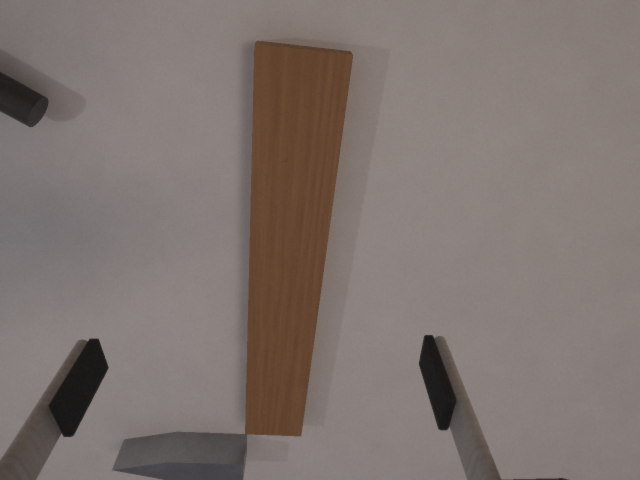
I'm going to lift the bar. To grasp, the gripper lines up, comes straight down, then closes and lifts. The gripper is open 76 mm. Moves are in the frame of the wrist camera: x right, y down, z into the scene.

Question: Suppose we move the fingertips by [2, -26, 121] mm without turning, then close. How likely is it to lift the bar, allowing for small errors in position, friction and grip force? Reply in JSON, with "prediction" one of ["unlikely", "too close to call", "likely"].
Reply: {"prediction": "unlikely"}

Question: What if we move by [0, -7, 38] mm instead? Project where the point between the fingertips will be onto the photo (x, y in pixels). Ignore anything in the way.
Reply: [280, 300]

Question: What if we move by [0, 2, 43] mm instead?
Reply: [281, 322]
